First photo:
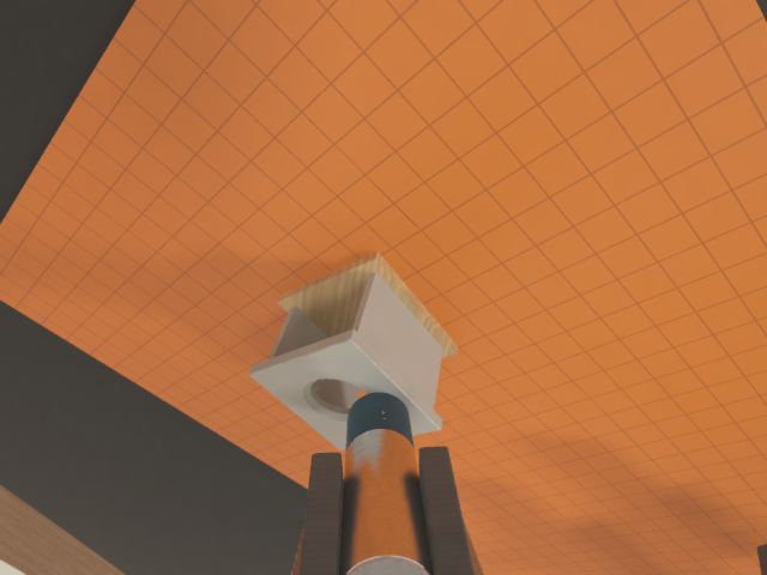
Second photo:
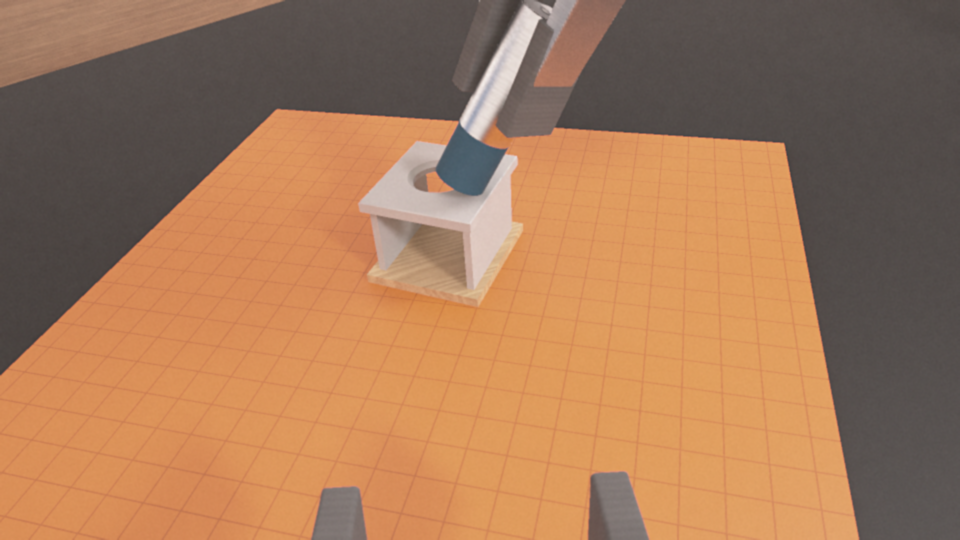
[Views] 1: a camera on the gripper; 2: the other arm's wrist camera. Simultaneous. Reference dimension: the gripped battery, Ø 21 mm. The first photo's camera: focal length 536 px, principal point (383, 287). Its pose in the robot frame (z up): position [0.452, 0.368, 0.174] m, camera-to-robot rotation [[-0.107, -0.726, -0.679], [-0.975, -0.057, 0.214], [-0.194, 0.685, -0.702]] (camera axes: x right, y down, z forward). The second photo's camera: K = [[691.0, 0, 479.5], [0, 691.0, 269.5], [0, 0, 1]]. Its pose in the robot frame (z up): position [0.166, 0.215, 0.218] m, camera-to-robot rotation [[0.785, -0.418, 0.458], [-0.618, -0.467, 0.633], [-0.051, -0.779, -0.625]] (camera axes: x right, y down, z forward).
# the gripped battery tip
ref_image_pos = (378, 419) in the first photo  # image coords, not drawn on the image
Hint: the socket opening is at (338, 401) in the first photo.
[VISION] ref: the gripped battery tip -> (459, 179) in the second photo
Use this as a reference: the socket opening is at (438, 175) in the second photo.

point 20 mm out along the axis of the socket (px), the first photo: (322, 452)
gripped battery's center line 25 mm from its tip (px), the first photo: (380, 465)
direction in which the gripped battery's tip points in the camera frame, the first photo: [-0.04, -0.30, 0.95]
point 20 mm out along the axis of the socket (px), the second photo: (434, 131)
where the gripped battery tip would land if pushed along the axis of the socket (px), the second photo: (460, 190)
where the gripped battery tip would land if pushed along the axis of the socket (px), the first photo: (381, 406)
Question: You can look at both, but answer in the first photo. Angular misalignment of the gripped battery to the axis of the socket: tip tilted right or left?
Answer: left
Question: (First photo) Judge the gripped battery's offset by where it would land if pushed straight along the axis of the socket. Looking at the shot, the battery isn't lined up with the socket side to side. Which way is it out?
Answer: Right
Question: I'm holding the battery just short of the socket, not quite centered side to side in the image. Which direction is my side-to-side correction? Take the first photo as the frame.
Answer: Leftward.
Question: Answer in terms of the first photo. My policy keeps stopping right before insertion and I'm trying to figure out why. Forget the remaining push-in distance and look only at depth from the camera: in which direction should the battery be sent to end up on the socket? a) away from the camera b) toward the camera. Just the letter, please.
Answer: a
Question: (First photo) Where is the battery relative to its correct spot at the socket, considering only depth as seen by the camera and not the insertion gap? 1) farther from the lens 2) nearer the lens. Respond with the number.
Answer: 2
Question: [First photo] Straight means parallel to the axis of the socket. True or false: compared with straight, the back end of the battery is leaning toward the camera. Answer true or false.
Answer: true
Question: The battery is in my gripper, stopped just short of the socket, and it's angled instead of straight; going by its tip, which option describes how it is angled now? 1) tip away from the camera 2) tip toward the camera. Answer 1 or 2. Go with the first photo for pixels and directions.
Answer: 1
